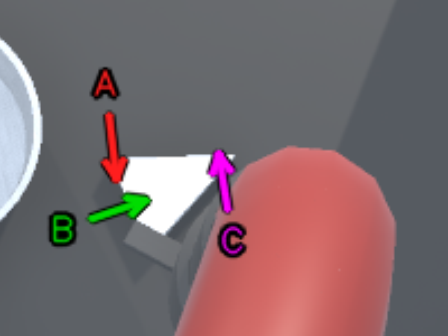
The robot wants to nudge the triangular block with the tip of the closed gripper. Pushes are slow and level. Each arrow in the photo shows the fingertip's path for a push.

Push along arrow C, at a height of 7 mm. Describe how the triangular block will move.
It slides, and turns counterclockwise by about 20° (seen from above).
